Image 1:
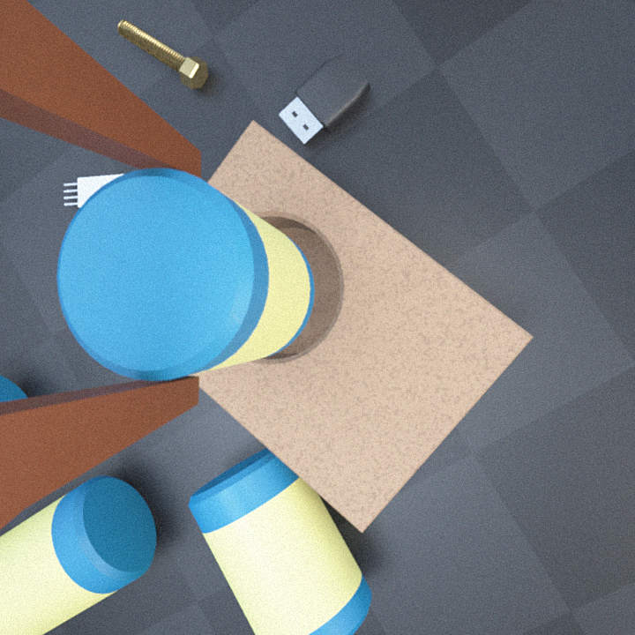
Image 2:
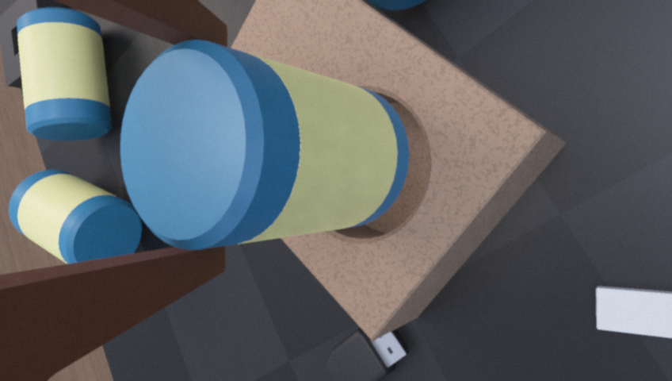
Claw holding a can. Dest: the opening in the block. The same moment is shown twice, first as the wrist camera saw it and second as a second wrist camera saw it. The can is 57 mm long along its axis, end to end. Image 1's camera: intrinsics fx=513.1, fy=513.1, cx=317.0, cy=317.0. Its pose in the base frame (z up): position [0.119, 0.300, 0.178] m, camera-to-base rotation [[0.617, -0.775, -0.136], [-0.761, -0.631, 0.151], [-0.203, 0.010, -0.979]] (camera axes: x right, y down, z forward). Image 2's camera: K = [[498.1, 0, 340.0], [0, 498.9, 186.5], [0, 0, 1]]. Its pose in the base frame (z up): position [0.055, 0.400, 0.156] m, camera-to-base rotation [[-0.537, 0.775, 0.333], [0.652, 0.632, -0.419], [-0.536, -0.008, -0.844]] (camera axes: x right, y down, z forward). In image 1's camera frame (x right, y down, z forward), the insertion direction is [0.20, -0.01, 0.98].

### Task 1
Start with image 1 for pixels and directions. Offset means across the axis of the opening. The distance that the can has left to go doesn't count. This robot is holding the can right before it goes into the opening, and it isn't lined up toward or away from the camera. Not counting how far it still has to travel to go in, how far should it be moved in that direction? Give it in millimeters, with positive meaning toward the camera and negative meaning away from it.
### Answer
+2 mm
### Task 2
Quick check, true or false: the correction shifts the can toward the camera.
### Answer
True
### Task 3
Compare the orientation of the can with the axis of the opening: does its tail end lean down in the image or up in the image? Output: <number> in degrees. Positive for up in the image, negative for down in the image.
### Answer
1
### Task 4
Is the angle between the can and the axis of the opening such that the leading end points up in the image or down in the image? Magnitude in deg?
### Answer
1° down
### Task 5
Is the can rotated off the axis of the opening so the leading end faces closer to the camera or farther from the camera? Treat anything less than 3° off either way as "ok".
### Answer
ok
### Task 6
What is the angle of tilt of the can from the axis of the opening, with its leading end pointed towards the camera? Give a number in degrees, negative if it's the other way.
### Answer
-1
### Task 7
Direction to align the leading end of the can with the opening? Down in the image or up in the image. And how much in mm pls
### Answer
2 mm up
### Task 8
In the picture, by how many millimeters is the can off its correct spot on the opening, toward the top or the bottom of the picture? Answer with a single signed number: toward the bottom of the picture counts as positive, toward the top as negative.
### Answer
+2 mm
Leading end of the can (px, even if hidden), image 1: (250, 292)
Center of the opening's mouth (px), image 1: (268, 287)
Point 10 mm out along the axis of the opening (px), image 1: (257, 286)
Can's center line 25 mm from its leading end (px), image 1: (217, 286)
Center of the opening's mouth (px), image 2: (357, 165)
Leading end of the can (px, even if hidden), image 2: (349, 157)
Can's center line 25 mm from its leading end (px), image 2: (291, 153)
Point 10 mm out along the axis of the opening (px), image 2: (338, 163)
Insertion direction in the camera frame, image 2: [0.54, 0.01, 0.84]
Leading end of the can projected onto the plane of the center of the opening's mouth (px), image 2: (365, 159)
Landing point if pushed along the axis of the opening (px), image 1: (260, 293)
